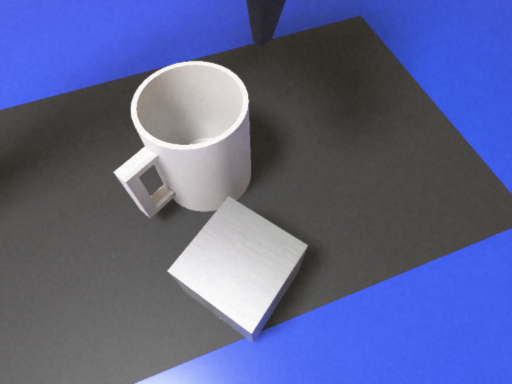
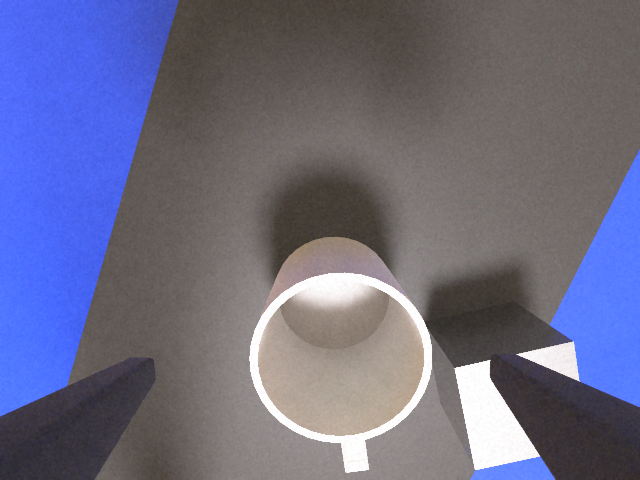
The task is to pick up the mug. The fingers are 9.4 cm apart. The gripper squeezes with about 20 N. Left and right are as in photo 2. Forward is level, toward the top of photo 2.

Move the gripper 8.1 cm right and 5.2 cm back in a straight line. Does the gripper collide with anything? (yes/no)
no
